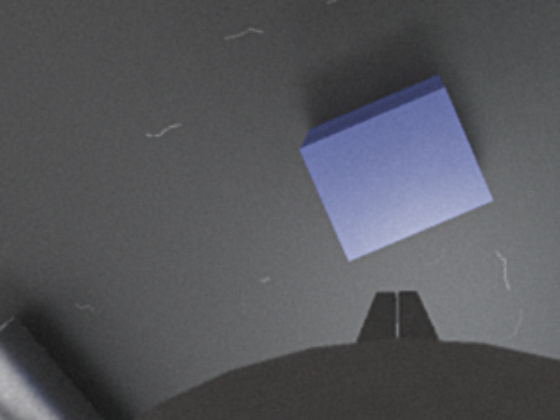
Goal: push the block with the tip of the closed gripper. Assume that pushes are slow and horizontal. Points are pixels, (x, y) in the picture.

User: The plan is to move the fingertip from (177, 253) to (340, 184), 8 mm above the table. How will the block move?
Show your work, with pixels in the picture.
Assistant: In the picture, it goes mostly right.
The center of mass is at (396, 163).
The push's line passes through the center of mass.
Pushing right, through the center of mass, slides it with almost no turn.
Answer: It slides along with almost no turn.
